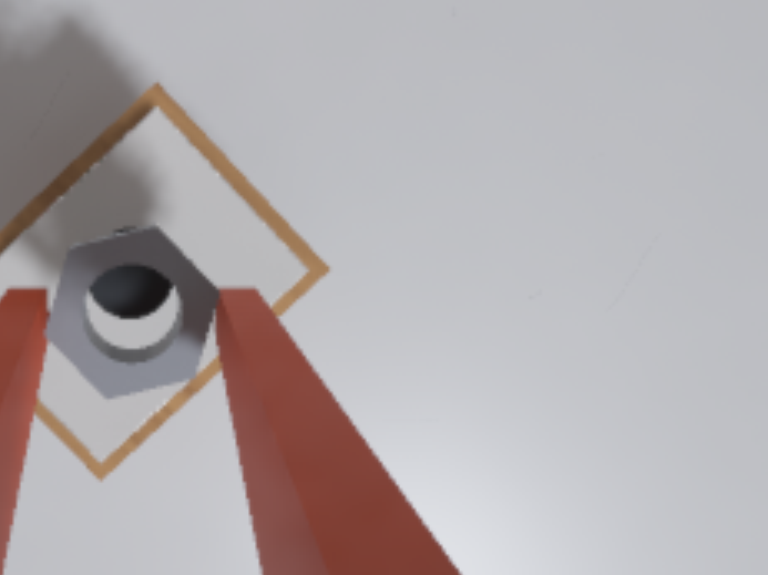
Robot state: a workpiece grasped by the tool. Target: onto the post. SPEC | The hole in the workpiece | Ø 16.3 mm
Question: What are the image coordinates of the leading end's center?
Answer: (132, 303)
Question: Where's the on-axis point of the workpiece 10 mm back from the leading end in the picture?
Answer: (132, 311)
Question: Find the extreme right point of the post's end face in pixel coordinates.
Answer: (171, 277)
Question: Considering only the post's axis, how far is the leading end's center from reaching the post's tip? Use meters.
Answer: Unclear when looking along the axis: roughly 0.0000 to 0.0100 m. A side view would help.
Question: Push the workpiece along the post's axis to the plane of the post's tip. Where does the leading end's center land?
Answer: (132, 303)
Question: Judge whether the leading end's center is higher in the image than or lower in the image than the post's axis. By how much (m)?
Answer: 0.0047 m lower
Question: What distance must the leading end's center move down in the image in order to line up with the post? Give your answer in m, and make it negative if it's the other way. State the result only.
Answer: -0.0047
